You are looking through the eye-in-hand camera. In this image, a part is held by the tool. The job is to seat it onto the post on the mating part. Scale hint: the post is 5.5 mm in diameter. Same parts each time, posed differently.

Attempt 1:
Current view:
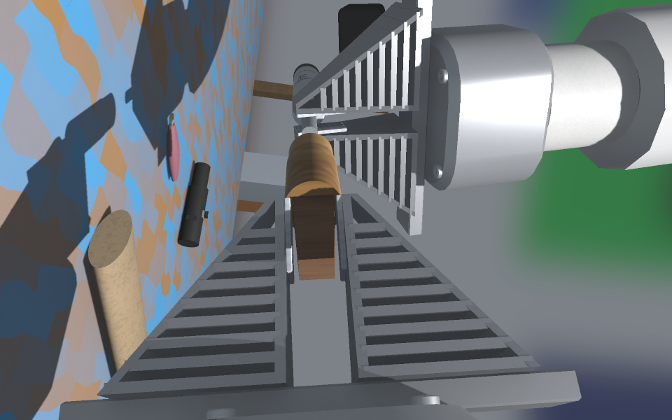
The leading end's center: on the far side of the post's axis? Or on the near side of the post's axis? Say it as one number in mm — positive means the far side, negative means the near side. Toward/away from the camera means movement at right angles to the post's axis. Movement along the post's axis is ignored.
0
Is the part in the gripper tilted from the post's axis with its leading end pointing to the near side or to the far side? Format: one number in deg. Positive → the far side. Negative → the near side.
0
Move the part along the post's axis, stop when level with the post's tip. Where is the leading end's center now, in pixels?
(309, 134)
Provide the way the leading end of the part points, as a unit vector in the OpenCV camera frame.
[-0.06, -0.44, 0.90]

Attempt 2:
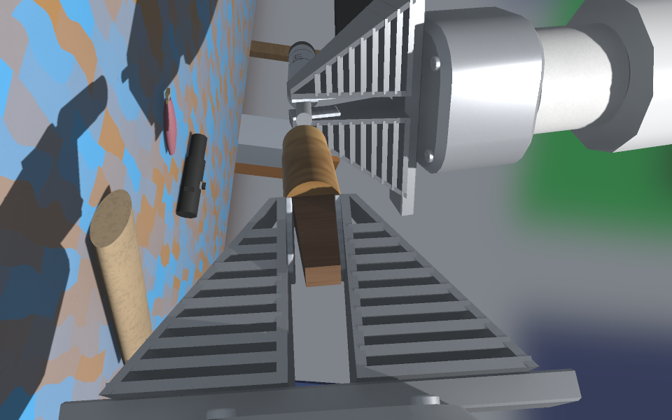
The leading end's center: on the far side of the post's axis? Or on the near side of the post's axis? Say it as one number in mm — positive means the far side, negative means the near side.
-1
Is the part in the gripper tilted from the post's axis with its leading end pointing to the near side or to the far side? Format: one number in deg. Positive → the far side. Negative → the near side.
0
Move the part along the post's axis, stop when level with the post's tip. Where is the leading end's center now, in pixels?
(303, 116)
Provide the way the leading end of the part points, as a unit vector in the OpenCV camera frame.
[-0.11, -0.49, 0.86]

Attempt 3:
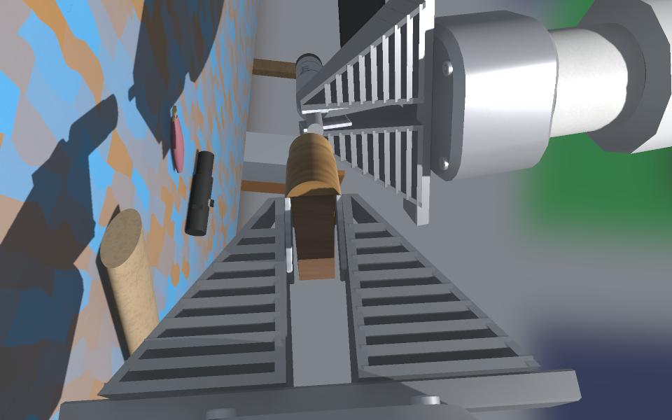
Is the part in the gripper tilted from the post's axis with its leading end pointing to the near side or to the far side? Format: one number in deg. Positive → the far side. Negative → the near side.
+2
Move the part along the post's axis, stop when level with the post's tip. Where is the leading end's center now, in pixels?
(309, 131)
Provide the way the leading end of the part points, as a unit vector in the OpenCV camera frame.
[-0.06, -0.44, 0.90]

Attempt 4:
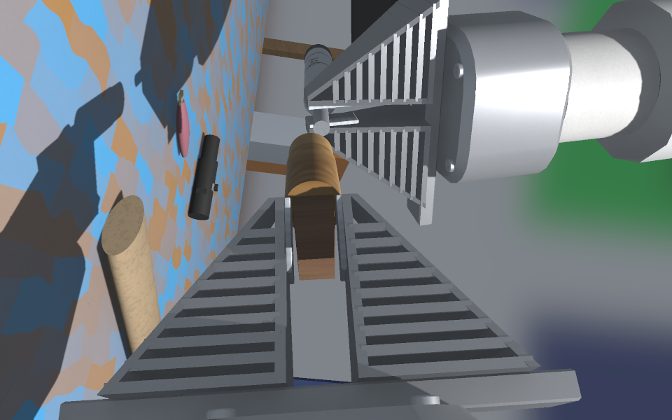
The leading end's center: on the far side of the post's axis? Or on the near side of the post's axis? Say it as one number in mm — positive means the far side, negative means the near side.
+1
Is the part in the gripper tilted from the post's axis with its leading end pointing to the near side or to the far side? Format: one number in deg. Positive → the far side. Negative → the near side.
+4
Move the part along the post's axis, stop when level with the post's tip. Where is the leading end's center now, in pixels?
(310, 131)
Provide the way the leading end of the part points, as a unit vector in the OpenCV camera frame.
[-0.06, -0.44, 0.90]

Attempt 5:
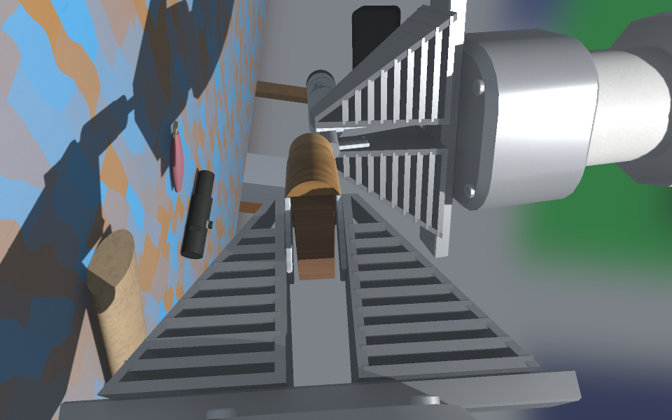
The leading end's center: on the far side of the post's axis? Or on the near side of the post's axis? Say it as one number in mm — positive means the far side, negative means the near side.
0
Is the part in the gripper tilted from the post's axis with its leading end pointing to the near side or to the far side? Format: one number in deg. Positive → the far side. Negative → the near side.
0
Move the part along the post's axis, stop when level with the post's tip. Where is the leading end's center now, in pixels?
(310, 153)
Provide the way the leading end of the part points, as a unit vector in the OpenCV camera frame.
[-0.06, -0.44, 0.90]

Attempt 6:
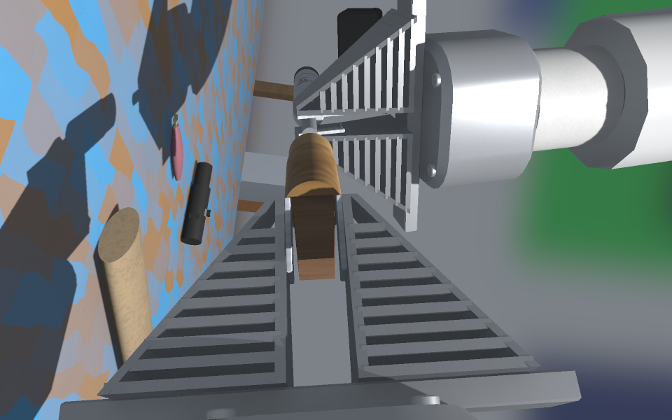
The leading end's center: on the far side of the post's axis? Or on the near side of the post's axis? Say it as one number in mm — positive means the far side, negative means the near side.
-3
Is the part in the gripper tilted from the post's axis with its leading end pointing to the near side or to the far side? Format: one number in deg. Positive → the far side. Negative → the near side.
0
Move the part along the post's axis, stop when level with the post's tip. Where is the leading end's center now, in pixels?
(309, 126)
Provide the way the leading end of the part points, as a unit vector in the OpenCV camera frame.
[-0.06, -0.44, 0.90]

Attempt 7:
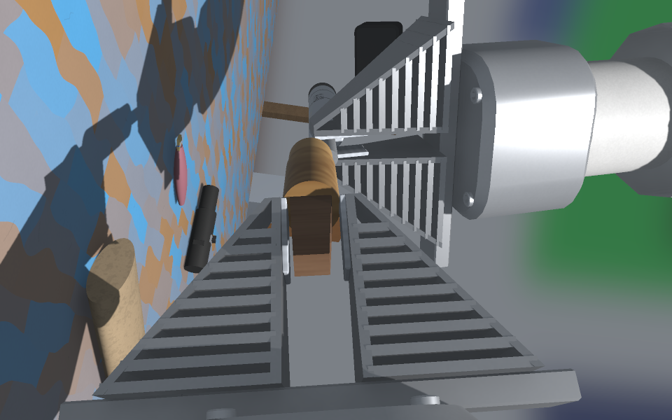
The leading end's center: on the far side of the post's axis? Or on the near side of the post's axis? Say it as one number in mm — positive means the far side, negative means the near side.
0
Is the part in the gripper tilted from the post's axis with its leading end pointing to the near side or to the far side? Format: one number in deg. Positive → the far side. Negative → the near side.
0
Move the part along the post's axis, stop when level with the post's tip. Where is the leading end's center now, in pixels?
(310, 158)
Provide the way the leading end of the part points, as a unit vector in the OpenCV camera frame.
[-0.05, -0.40, 0.91]
